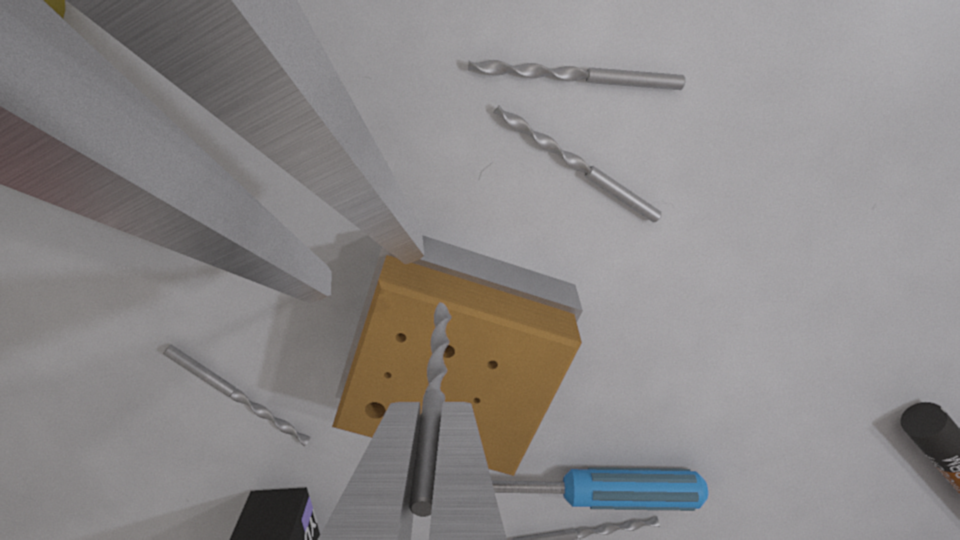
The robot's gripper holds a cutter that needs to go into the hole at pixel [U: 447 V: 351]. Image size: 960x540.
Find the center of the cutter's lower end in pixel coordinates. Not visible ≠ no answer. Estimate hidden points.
(443, 309)
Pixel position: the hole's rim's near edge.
(447, 344)
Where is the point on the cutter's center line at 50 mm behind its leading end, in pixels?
(428, 455)
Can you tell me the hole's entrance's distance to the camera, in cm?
18.1 cm
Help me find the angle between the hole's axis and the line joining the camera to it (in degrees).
34°
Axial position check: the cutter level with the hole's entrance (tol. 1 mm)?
No
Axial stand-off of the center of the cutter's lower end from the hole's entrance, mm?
18.3 mm
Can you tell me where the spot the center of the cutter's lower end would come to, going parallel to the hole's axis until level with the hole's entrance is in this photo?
(447, 275)
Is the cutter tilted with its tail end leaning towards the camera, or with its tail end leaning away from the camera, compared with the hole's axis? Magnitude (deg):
0°
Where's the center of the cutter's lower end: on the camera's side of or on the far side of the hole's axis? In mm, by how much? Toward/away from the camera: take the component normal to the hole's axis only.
Camera's side, 24.7 mm
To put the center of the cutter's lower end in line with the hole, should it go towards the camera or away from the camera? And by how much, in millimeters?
Away, 24.7 mm
